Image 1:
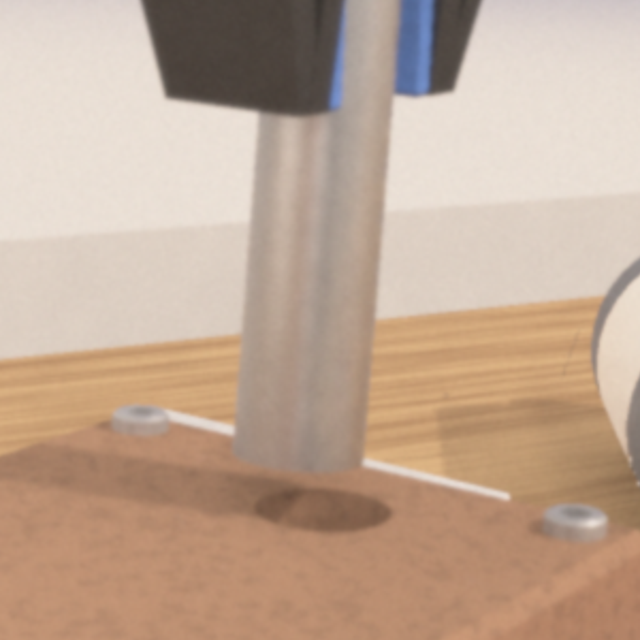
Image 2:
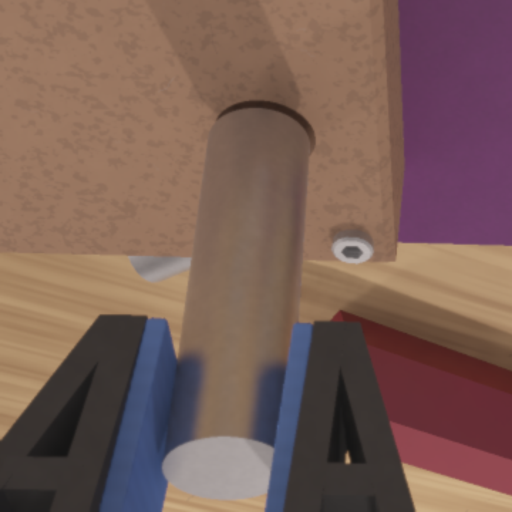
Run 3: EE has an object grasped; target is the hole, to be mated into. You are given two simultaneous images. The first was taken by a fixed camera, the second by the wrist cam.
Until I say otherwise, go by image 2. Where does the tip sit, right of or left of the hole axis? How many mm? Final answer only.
0.5 mm left
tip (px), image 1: (298, 456)
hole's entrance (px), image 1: (323, 509)
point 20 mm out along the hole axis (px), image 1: (332, 293)
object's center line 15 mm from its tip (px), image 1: (310, 292)
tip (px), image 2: (259, 143)
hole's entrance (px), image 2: (265, 136)
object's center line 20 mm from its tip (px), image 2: (246, 272)
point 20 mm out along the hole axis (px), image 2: (240, 260)
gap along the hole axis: 4.3 mm
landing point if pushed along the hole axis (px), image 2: (264, 118)
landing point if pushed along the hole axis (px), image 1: (296, 502)
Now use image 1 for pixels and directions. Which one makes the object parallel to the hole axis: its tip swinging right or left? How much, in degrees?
2° right
